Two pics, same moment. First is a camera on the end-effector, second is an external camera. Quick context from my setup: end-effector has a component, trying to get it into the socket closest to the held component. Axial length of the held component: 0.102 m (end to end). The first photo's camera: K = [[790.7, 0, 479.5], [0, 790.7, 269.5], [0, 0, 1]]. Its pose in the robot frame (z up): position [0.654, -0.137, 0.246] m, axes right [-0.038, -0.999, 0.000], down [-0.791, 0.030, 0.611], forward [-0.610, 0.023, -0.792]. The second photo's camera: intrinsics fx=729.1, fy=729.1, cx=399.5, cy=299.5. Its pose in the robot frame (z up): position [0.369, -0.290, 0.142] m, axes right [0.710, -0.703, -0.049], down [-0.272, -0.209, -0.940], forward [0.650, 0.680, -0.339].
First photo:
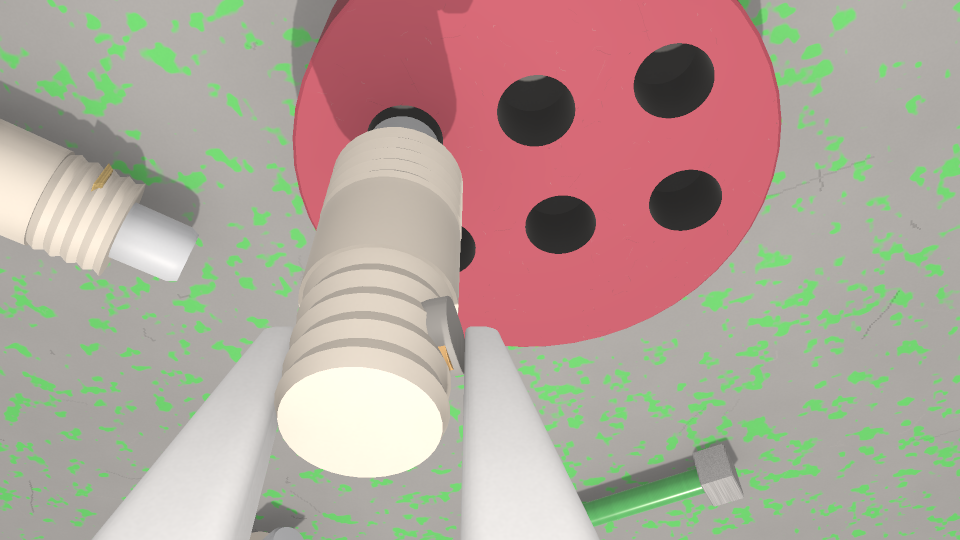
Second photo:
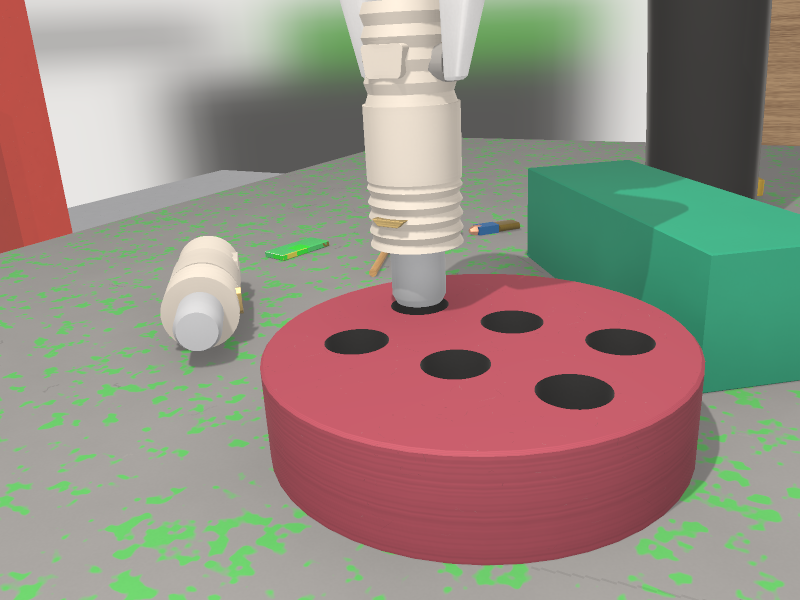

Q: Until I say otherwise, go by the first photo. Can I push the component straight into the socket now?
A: Yes. It's lined up and straight, so slide it straight in.
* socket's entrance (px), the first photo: [404, 140]
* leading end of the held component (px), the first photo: [404, 143]
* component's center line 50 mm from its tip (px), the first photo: [387, 250]
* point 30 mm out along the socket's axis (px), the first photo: [395, 198]
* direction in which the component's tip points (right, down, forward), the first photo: [0.00, -0.61, 0.79]
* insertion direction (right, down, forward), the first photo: [0.00, -0.61, 0.79]
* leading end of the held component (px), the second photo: [419, 299]
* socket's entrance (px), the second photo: [419, 304]
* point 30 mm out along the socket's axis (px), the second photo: [416, 225]
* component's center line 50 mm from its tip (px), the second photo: [413, 163]
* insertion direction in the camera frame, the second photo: [0.05, 0.94, 0.34]
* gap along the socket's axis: 2.1 mm
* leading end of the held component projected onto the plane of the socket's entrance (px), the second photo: [419, 304]
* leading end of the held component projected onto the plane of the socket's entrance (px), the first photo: [404, 140]
